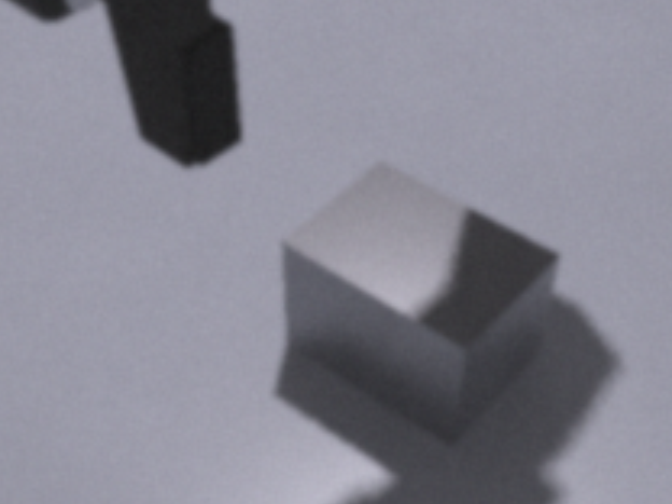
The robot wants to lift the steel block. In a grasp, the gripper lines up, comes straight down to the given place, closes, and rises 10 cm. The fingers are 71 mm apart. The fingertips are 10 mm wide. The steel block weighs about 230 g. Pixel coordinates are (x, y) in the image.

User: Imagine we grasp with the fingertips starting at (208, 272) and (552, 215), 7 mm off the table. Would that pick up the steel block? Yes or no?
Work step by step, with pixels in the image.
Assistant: Way in: clear.
The fingers overlap it by 20 mm from their tips.
They only catch its edge, so the first finger pushes it aside.
Answer: No
